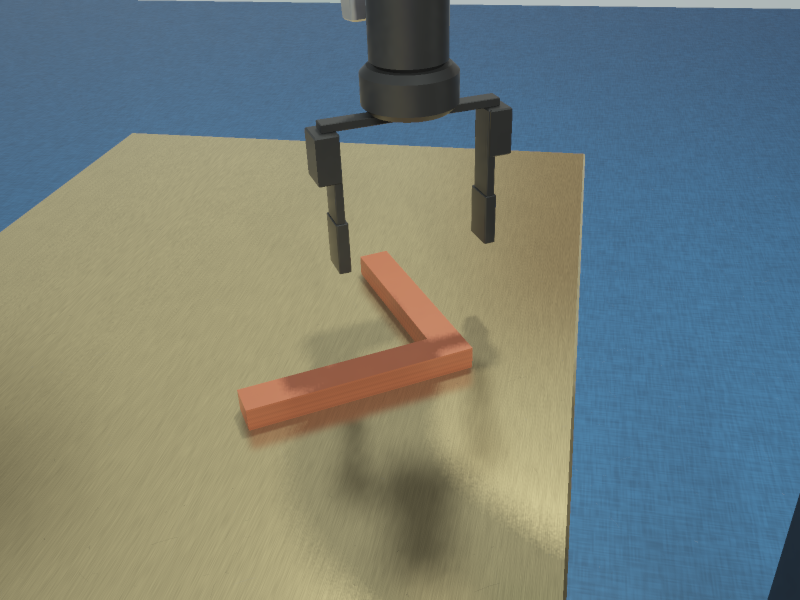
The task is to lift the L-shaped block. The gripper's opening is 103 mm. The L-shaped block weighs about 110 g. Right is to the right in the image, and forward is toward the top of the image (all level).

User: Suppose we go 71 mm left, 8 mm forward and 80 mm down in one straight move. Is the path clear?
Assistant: No.
